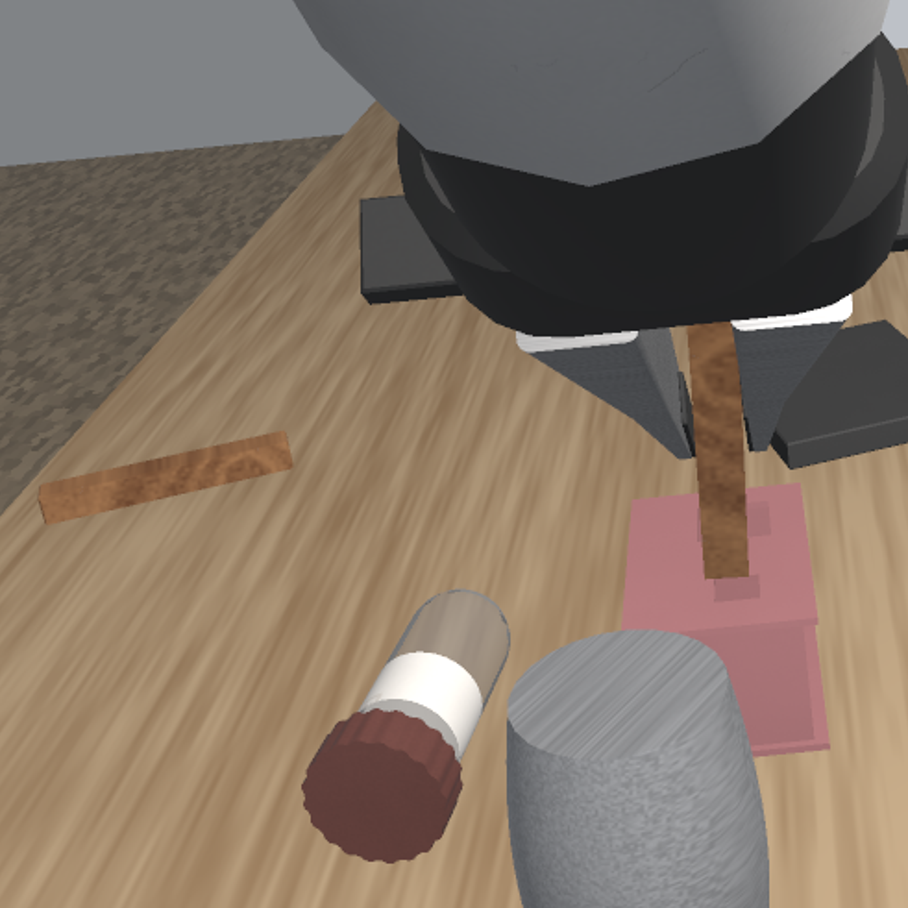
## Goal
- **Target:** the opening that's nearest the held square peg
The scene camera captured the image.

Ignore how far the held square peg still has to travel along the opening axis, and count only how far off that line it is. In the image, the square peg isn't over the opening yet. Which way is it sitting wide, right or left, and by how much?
Left, 1.9 mm
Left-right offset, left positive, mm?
1.9 mm
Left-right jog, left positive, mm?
-1.9 mm
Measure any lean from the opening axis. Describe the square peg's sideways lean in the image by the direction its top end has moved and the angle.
Right, 2°
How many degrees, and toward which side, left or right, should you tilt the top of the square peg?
2 degrees, left
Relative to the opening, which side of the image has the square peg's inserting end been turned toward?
Left
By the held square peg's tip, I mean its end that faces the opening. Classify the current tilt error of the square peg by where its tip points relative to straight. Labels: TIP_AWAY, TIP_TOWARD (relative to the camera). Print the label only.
TIP_AWAY
